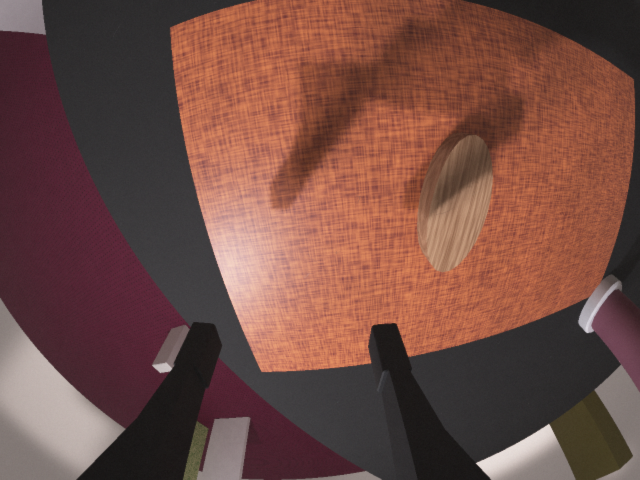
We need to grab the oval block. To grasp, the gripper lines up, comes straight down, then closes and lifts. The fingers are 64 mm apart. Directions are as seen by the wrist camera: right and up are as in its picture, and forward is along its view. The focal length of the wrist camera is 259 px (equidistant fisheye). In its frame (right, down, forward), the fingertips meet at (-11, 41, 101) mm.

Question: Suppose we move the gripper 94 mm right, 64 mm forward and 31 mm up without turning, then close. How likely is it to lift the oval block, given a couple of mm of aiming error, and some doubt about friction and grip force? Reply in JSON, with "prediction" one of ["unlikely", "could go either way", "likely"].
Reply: {"prediction": "could go either way"}
